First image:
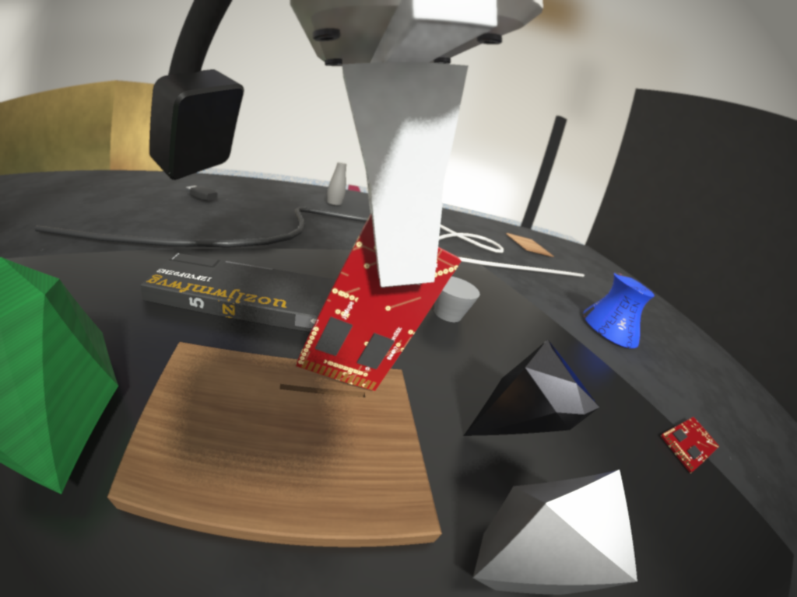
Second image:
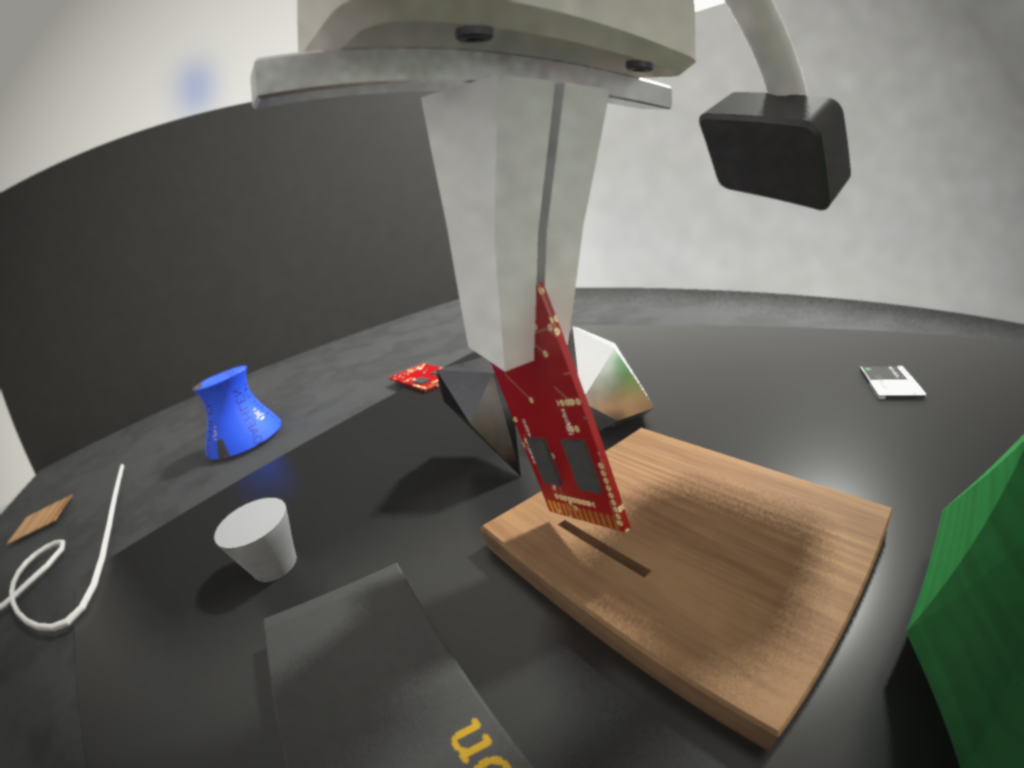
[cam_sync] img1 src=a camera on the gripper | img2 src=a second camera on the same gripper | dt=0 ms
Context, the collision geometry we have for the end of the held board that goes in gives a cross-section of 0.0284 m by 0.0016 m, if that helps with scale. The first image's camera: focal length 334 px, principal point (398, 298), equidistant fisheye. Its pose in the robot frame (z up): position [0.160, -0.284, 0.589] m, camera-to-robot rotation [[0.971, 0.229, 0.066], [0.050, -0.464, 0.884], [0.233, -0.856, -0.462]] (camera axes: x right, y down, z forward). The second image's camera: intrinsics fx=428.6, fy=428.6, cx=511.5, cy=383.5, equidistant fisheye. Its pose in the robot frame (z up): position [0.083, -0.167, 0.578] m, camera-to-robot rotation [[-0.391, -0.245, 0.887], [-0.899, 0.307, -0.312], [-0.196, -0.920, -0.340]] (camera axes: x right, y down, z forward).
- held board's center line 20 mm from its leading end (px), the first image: (362, 332)
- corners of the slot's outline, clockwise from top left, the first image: (280, 383), (364, 392), (365, 397), (279, 389)
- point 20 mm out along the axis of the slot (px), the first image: (329, 345)
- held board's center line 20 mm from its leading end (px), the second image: (558, 444)
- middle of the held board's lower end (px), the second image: (586, 520)
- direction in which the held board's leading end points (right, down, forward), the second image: [0.36, 0.92, 0.12]
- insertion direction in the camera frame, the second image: [0.20, 0.92, 0.34]
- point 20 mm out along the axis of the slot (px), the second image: (593, 478)
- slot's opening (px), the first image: (322, 391)
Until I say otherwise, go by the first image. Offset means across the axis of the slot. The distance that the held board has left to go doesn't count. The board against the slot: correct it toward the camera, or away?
toward the camera
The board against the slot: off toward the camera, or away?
away
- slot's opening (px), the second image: (601, 546)
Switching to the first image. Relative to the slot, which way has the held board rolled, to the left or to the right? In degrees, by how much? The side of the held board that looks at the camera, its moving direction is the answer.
0°
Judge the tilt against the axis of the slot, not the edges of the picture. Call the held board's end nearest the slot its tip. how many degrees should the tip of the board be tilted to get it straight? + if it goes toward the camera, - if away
-3°
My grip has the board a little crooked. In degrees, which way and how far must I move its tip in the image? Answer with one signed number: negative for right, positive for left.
-16°
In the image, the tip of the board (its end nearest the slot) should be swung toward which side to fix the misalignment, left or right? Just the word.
right
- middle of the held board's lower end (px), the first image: (336, 378)
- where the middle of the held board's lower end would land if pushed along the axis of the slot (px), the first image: (334, 391)
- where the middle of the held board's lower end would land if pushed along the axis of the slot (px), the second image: (589, 540)
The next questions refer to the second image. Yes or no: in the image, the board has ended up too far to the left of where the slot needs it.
Yes
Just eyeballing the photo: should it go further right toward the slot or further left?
It should go further right.
